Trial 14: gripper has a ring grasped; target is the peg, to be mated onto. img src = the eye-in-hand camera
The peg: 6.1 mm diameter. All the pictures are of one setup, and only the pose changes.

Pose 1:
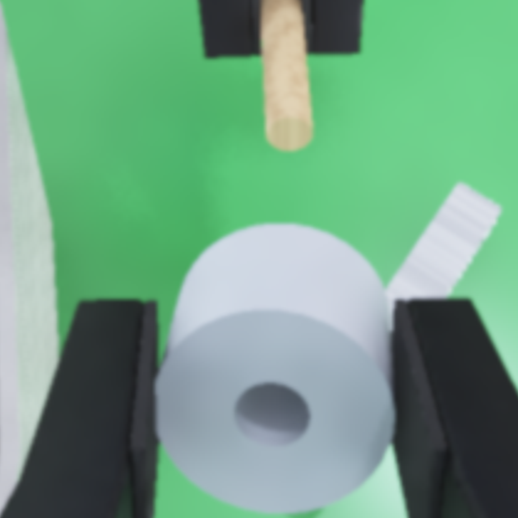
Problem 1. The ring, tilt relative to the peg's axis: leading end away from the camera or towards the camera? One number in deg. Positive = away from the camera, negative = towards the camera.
21

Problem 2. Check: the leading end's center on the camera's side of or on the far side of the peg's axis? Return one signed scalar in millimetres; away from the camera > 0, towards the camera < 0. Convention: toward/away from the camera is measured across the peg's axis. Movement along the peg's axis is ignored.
2.9

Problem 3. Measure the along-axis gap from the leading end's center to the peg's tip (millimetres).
27.8 mm

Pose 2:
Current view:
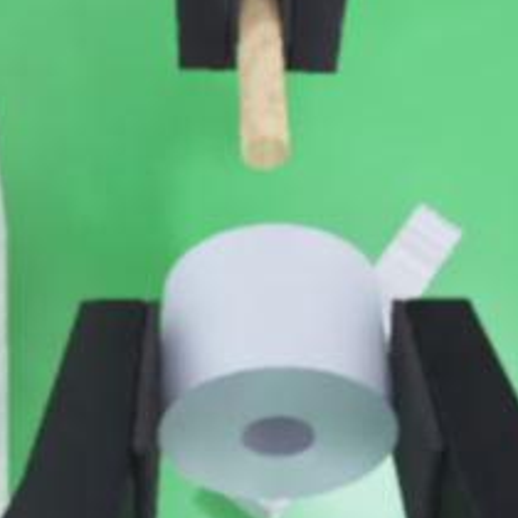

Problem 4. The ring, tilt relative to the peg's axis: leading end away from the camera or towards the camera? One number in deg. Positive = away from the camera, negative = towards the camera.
0

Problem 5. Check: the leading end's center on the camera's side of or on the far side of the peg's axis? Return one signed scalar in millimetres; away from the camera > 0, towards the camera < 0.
0.0

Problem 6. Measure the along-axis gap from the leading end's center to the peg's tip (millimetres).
23.4 mm

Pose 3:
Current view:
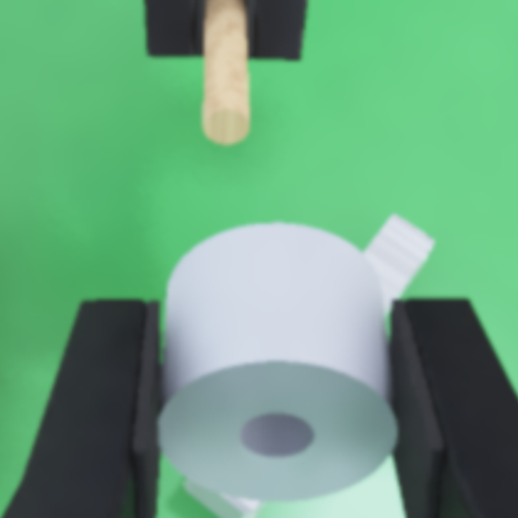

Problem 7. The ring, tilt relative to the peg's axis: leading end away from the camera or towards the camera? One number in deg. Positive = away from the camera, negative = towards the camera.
-2

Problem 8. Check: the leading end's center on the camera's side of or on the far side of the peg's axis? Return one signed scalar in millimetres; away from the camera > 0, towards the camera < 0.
2.2

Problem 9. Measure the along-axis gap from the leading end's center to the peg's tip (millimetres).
28.5 mm

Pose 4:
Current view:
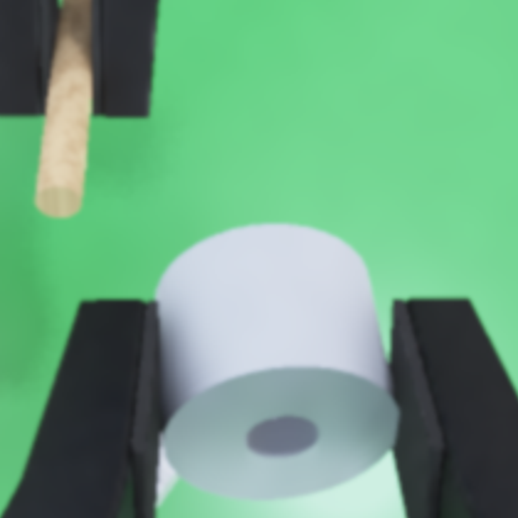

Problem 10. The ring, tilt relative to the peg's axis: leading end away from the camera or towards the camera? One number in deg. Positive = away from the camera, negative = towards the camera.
0

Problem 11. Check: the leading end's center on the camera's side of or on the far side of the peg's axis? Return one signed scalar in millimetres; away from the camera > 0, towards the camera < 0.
-8.8

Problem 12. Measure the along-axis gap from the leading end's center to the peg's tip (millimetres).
22.2 mm

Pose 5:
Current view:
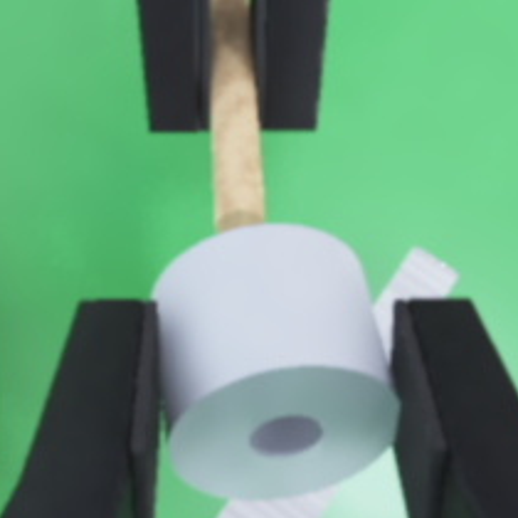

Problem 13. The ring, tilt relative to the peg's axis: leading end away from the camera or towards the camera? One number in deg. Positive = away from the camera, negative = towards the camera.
-1

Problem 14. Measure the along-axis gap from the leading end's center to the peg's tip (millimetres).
10.6 mm

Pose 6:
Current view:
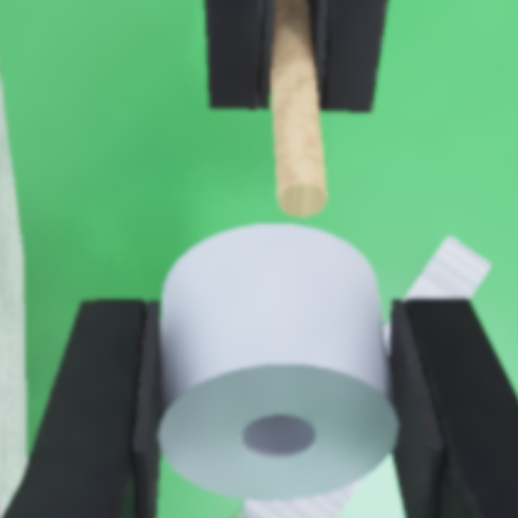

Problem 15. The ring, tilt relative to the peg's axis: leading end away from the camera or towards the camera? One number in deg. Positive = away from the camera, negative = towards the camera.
1

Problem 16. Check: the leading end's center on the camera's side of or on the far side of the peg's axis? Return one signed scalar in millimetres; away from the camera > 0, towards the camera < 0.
-0.6

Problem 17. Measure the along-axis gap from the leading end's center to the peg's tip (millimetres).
15.3 mm
